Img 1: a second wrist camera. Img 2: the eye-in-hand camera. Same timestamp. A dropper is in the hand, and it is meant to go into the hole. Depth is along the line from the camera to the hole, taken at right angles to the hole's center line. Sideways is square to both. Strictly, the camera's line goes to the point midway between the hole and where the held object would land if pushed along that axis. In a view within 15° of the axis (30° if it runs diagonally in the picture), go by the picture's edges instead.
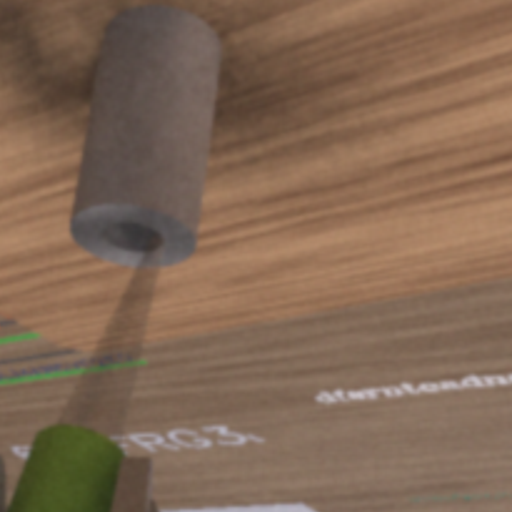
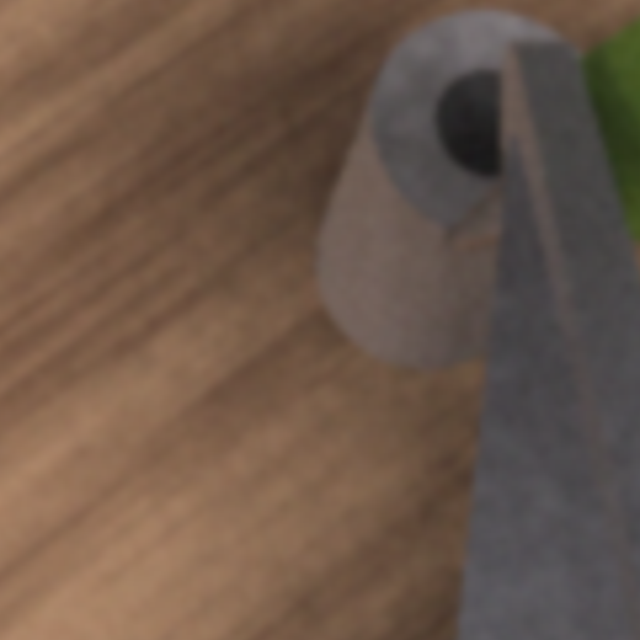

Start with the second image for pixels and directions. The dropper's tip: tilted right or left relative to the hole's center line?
left
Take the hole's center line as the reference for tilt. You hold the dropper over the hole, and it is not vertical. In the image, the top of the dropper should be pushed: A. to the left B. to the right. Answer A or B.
A
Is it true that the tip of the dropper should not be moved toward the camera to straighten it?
No
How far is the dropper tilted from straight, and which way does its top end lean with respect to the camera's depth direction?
3 degrees, top end toward the camera
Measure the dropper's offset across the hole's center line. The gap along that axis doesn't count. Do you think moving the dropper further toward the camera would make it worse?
Yes
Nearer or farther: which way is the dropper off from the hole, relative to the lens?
Nearer
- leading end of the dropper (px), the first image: (159, 236)
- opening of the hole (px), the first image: (132, 237)
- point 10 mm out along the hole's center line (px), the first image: (125, 288)
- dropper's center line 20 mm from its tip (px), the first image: (123, 338)
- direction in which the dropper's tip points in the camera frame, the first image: [0.26, -0.83, 0.49]
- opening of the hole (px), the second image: (493, 123)
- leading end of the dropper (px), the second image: (454, 241)
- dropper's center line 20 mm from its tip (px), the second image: (538, 196)
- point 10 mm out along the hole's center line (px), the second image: (514, 82)
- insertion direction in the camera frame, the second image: [-0.10, 0.49, 0.87]
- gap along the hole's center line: 6.4 mm
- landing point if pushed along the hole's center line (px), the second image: (441, 264)
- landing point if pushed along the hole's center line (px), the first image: (164, 202)
